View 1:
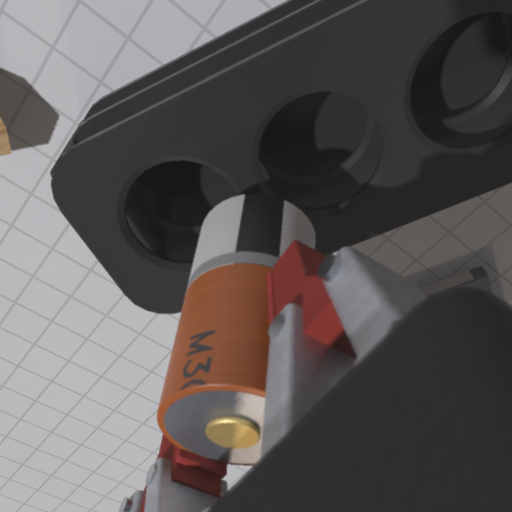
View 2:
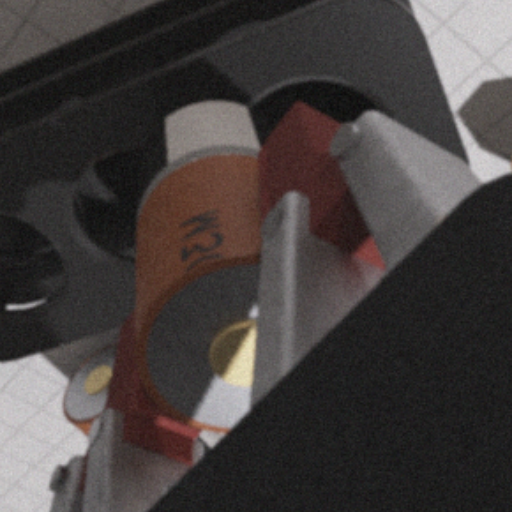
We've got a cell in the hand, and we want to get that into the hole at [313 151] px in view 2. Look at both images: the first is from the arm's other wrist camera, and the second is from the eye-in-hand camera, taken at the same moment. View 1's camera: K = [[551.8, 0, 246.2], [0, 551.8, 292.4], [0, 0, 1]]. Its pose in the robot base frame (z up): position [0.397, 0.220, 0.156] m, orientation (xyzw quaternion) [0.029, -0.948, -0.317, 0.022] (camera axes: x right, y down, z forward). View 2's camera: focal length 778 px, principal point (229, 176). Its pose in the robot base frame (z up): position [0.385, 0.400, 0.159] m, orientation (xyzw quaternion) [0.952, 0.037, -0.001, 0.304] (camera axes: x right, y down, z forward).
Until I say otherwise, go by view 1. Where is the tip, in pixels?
(258, 240)
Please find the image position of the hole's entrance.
(182, 217)
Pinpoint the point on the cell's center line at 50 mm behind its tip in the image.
(239, 386)
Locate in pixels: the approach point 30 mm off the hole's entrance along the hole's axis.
(174, 275)
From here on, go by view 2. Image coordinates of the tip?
(214, 172)
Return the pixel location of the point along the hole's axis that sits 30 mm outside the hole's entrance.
(322, 235)
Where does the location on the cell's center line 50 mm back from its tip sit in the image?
(239, 307)
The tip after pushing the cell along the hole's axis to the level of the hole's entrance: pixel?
(216, 144)
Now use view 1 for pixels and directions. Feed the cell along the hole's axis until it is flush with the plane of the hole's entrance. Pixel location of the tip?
(256, 221)
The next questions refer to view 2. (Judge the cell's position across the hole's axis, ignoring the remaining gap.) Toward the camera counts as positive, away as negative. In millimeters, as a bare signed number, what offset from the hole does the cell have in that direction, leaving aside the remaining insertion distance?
2.5
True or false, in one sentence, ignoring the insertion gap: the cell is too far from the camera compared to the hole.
False, it is not too far from the camera.
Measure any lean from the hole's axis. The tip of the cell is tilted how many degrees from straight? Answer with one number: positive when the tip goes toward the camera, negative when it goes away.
-9°
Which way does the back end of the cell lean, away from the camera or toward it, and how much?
Toward the camera, 9 degrees.
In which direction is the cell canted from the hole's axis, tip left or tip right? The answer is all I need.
Left
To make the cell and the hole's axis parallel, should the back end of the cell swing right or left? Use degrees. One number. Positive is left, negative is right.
7
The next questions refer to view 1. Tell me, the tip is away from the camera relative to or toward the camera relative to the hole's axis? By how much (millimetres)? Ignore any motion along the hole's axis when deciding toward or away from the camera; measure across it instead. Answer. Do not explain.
Away, 0.3 mm
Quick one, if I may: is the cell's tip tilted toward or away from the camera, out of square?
Toward
